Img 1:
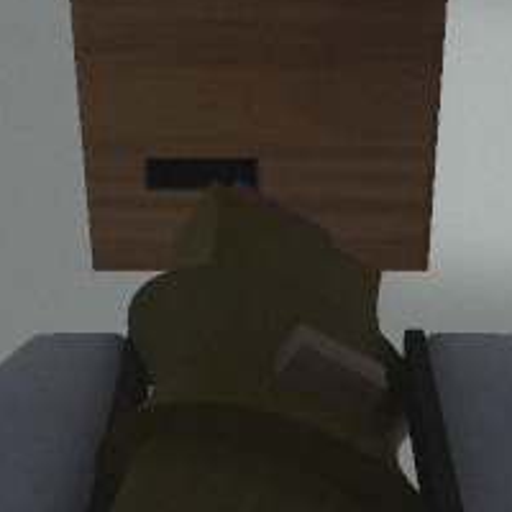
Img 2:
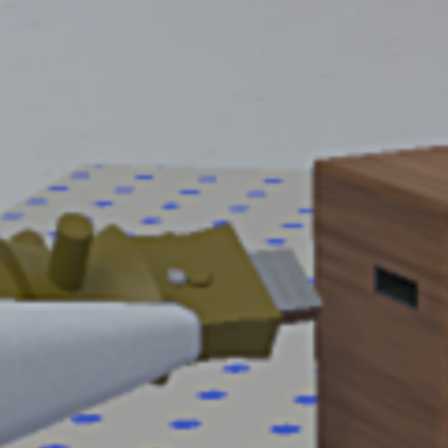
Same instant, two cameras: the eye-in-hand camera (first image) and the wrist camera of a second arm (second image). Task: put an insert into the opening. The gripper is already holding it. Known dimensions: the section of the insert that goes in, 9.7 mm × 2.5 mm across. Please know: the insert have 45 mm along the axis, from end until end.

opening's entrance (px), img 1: (202, 174)
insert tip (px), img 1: (277, 215)
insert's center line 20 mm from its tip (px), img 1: (277, 353)
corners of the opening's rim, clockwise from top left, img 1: (147, 160), (256, 160), (256, 187), (149, 187)
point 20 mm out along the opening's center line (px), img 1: (186, 287)
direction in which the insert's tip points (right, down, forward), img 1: [0.00, -0.45, 0.89]
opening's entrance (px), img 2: (395, 287)
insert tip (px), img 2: (305, 283)
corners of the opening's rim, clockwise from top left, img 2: (374, 266), (417, 284), (417, 309), (374, 290)
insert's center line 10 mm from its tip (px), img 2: (227, 293)
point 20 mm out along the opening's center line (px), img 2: (239, 309)
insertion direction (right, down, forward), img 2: [0.88, -0.21, 0.42]
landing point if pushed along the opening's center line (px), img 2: (366, 275)
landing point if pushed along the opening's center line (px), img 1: (276, 174)

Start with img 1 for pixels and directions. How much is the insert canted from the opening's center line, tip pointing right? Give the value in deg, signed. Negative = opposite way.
0.0

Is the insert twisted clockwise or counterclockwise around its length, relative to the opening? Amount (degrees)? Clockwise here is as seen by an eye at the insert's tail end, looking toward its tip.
clockwise, 31.9 degrees

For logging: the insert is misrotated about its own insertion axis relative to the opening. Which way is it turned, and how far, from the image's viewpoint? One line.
clockwise 31.9 degrees

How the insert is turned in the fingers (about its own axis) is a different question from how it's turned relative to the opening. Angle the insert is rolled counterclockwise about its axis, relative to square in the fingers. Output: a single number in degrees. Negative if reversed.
-31.9

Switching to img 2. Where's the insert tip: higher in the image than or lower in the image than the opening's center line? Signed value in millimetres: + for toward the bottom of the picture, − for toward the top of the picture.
-2
